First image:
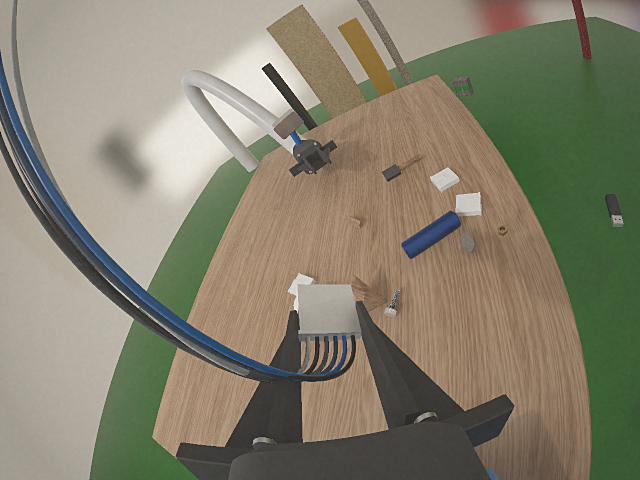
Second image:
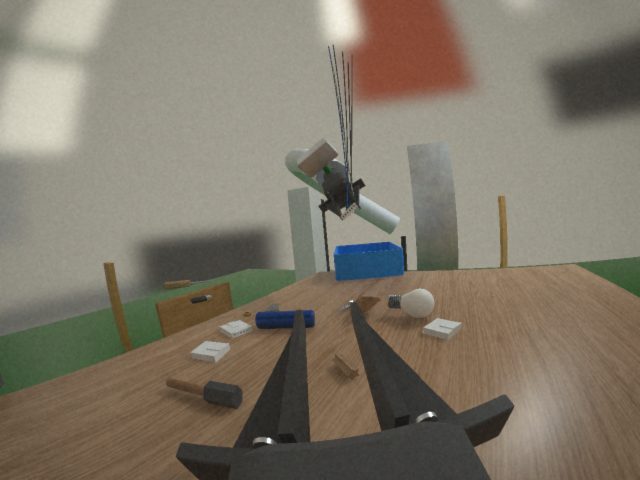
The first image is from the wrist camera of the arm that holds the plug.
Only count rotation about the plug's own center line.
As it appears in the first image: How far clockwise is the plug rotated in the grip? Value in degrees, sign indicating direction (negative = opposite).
13
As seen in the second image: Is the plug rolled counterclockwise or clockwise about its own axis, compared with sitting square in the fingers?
Counterclockwise
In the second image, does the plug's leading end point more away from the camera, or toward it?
Toward
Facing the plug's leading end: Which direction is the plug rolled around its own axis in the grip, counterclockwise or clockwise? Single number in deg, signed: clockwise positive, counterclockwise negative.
-13
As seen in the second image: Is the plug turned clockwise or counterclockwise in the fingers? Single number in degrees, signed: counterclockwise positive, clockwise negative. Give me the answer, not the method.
13
